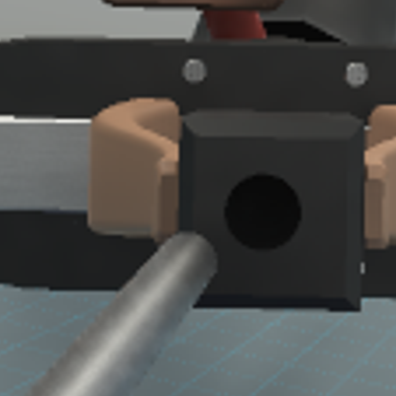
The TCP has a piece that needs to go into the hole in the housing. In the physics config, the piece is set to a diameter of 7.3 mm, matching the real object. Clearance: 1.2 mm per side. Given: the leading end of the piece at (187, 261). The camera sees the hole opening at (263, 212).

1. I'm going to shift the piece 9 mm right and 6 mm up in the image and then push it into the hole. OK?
No. Swing the piece's back end 7° right and 6° up in the image, pivoting on its tip. Then make that move, and slide it straight in.
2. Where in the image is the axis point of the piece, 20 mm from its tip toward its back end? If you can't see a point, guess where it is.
(150, 308)
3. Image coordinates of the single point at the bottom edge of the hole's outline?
(263, 250)
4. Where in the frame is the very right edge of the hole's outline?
(301, 212)
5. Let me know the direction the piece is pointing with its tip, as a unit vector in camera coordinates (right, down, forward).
[0.14, -0.07, 0.99]
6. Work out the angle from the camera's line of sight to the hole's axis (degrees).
7
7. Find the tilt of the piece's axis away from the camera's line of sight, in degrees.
19
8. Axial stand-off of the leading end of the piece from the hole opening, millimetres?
Unclear from nearly end-on: probably 0 to 15 mm. A side view would help.
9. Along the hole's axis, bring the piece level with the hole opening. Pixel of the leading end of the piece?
(189, 257)
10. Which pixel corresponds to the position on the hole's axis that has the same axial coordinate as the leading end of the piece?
(262, 214)
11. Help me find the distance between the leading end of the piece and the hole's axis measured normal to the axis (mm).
11
